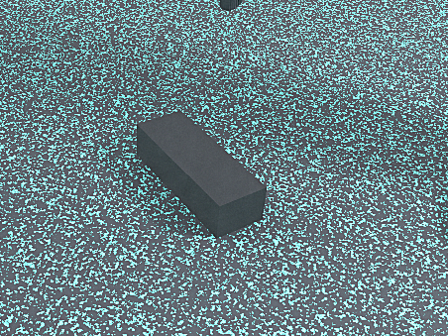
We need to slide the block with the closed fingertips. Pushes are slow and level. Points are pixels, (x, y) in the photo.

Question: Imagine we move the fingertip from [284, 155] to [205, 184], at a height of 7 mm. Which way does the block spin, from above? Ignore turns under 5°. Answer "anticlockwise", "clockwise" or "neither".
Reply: clockwise
